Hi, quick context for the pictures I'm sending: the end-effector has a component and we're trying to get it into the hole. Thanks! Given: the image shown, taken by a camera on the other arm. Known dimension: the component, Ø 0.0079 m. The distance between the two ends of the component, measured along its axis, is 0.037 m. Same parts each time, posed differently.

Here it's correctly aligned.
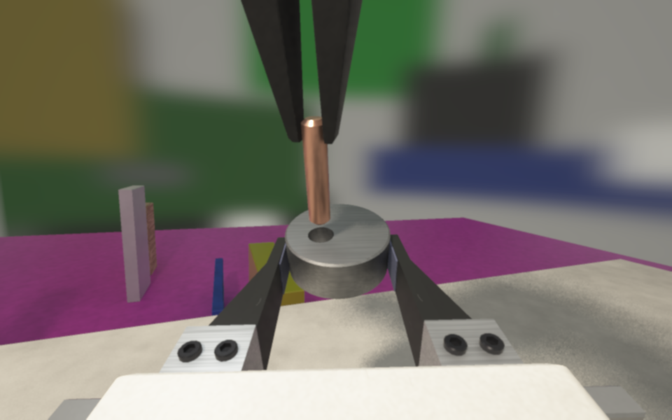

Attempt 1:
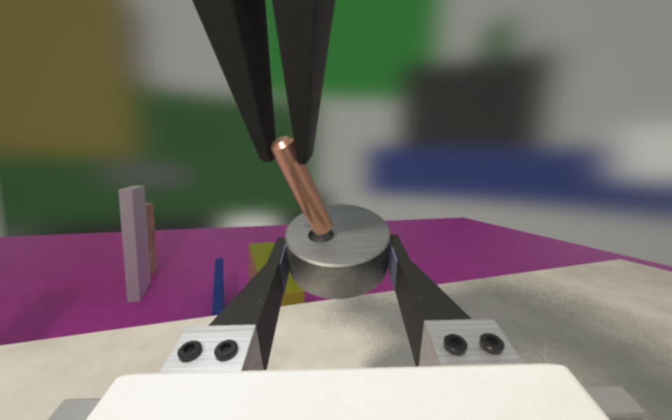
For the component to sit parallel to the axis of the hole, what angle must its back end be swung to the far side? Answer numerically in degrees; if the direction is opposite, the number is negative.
2

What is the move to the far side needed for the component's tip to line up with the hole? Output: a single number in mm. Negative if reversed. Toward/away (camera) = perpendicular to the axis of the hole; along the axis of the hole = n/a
1
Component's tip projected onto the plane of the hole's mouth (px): (324, 235)

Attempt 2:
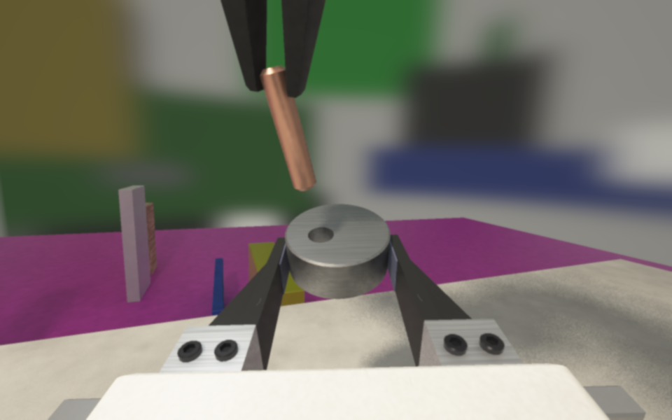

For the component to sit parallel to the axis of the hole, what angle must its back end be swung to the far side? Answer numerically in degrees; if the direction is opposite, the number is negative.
-4

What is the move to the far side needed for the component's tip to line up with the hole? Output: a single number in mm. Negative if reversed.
1
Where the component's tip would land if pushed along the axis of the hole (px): (310, 237)

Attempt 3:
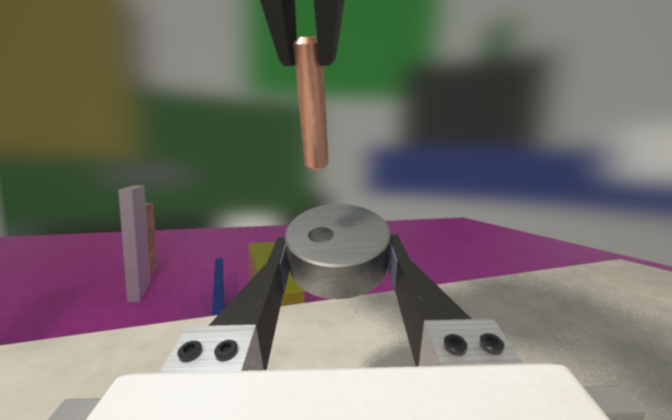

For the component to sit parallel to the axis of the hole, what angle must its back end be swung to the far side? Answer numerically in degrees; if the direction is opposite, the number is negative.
0

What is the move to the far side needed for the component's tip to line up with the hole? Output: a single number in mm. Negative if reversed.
0
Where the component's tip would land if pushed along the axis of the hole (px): (321, 234)

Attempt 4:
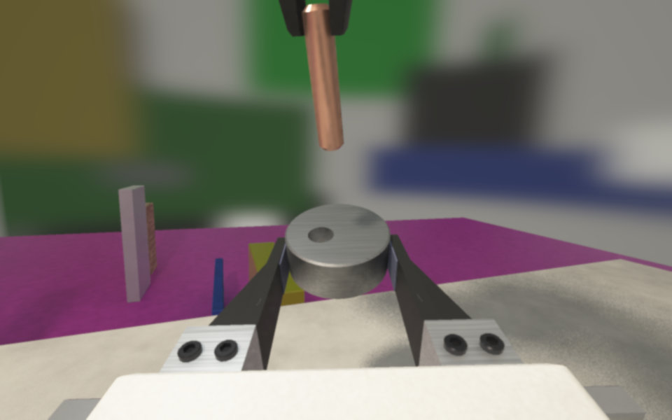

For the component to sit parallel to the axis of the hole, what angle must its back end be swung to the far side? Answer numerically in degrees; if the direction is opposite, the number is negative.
-1

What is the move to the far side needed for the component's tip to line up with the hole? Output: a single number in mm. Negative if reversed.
1
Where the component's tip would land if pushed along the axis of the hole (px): (334, 236)

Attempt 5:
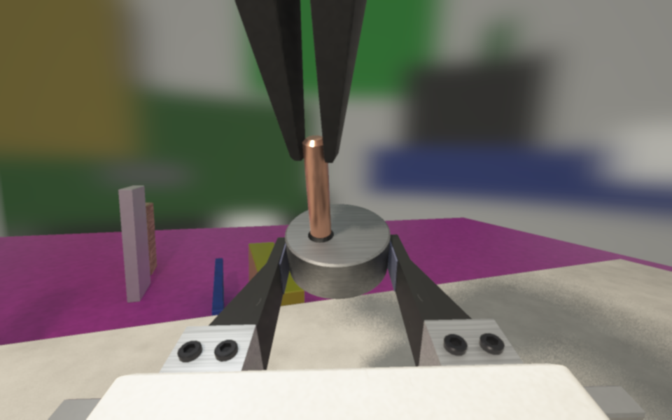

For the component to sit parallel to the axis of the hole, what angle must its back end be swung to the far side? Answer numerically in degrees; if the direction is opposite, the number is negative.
0

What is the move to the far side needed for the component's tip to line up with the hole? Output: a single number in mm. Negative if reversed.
0
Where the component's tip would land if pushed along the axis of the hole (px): (321, 234)

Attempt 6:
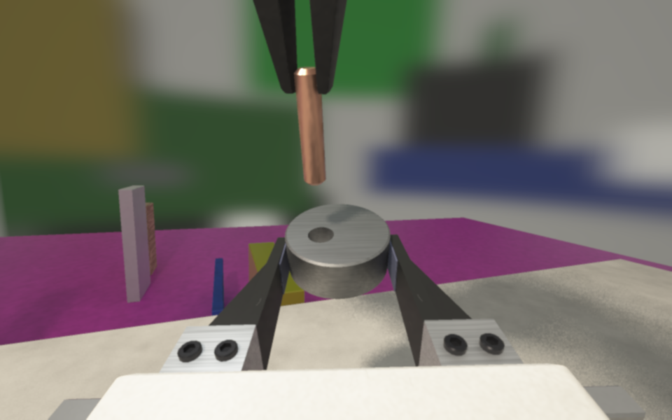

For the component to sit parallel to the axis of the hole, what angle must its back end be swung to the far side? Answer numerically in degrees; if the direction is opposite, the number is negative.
1

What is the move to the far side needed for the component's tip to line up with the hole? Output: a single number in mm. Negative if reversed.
-5
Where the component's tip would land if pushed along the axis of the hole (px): (318, 226)

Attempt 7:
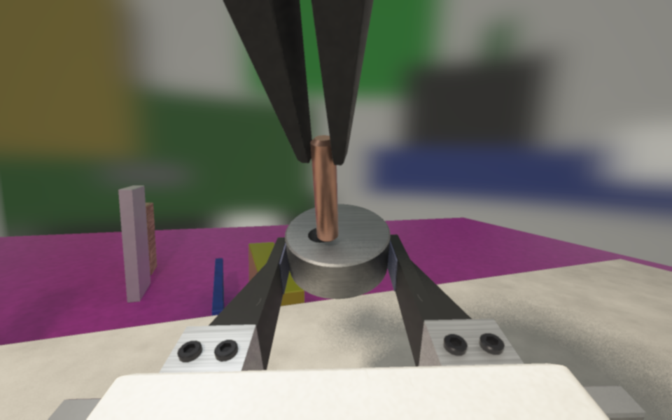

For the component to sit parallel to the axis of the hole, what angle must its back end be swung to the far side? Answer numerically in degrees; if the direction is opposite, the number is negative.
0

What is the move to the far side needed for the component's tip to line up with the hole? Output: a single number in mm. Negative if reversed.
4
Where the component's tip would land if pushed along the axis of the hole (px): (327, 240)
